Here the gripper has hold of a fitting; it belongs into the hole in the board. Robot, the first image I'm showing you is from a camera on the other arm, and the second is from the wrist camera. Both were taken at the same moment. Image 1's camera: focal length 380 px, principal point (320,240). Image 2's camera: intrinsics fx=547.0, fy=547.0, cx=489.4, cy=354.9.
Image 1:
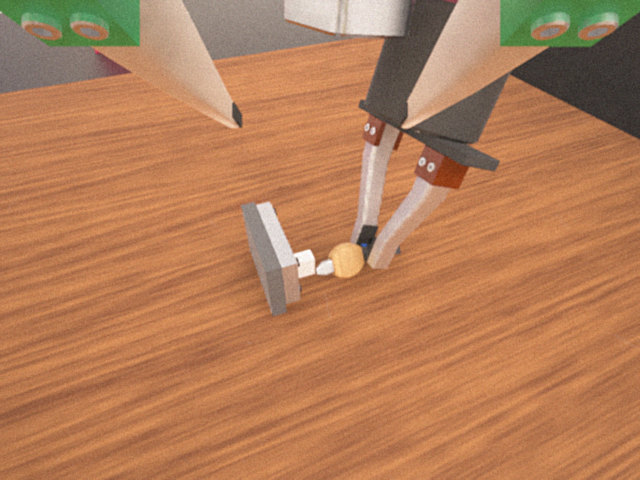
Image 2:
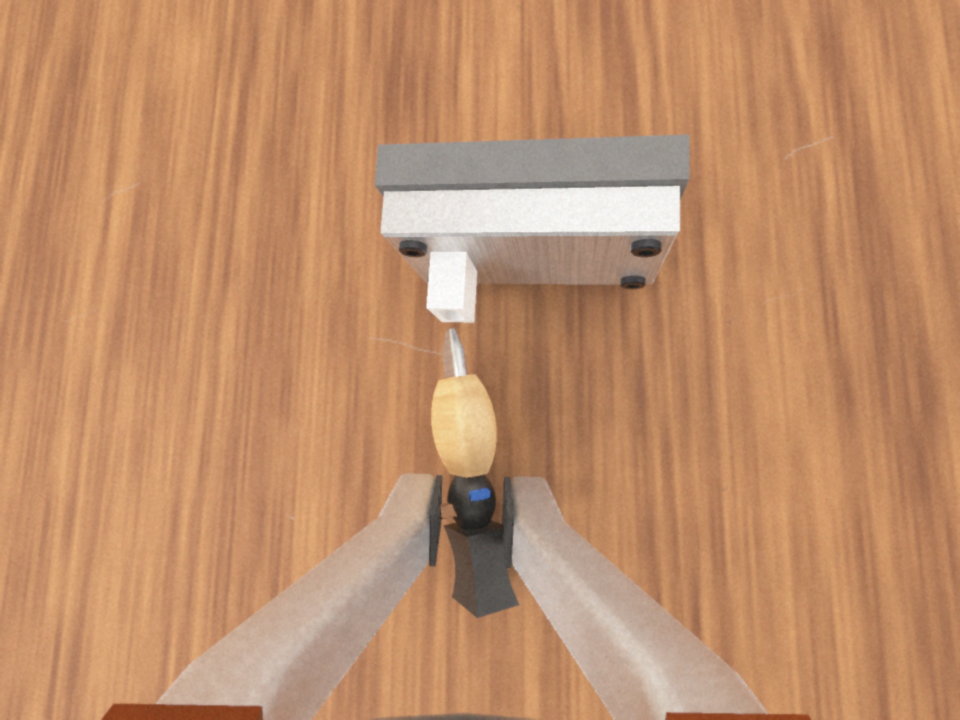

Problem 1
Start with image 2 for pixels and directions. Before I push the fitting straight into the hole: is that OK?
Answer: No. Tilt the fitting's tail end 11° left and 3° towards the camera, pivoting on its tip. Turn it 32° counterclockwise, as seen from its tail end. Move the fitting 0.0086 m towards the camera. Then guide it straight in.
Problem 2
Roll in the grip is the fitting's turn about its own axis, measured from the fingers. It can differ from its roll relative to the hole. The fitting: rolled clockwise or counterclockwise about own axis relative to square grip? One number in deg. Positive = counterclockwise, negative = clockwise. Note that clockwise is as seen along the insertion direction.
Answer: -22
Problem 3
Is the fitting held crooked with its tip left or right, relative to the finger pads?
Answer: left
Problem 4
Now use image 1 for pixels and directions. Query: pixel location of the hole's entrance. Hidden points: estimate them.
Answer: (312,261)
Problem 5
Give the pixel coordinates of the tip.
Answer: (316,271)
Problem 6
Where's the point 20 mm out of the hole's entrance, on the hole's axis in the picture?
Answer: (341,253)
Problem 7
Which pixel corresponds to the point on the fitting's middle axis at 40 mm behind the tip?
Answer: (365,252)
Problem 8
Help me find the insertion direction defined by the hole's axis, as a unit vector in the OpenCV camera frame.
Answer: [-0.94, 0.26, -0.24]
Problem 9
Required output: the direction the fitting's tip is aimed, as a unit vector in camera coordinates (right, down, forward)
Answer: [-0.86, 0.29, -0.42]
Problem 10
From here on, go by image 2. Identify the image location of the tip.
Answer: (450,329)
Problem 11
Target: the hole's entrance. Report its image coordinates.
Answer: (451,315)
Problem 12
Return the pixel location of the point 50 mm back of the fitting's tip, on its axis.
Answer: (476,535)
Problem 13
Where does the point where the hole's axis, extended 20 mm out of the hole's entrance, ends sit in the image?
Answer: (446,401)
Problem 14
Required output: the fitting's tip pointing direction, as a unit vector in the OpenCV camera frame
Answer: [-0.13, -0.99, 0.08]
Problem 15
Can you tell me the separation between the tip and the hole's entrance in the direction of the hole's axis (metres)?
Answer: 0.0017 m
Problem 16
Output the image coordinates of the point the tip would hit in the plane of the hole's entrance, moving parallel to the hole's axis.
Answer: (450,323)
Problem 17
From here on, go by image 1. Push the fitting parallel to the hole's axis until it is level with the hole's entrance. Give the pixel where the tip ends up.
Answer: (313,272)
